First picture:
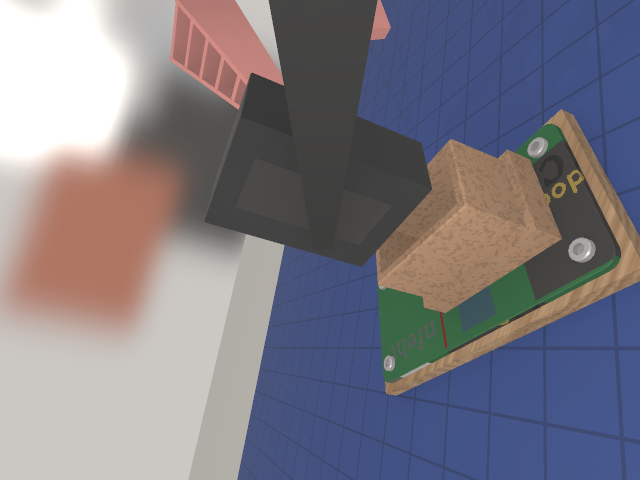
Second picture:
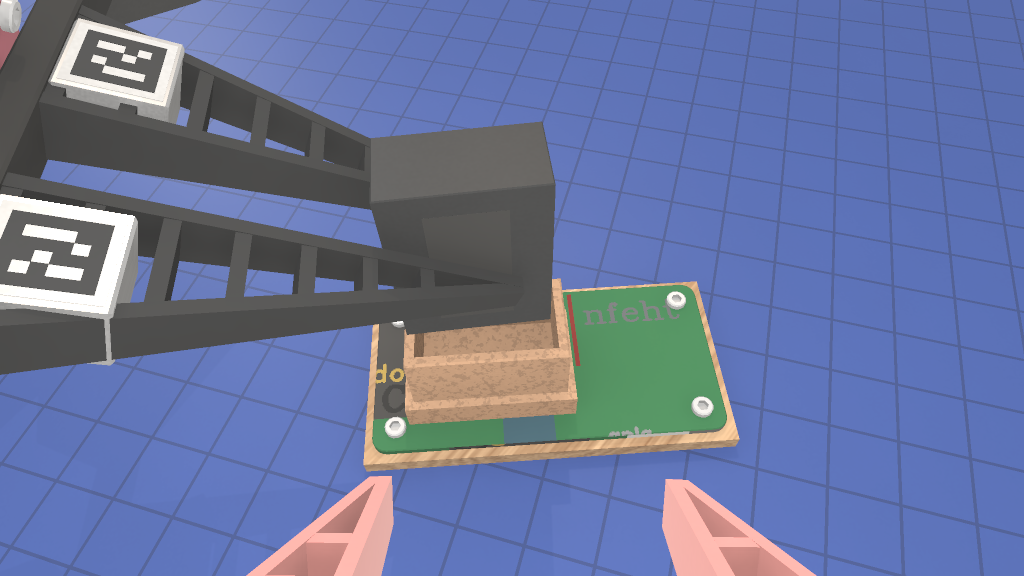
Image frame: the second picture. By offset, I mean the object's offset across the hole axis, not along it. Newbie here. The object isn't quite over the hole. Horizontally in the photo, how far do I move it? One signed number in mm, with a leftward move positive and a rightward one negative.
-1.4 mm
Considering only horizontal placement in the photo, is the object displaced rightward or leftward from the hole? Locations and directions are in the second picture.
It's displaced leftward.
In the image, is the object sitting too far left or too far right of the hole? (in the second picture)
Left
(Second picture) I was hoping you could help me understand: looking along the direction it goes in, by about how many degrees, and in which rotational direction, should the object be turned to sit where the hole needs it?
3° clockwise
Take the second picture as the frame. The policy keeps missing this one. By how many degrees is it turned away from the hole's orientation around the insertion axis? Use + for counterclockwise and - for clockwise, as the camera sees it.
3°
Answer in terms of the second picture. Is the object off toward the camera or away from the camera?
away from the camera
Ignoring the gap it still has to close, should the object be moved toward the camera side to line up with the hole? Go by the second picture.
Yes
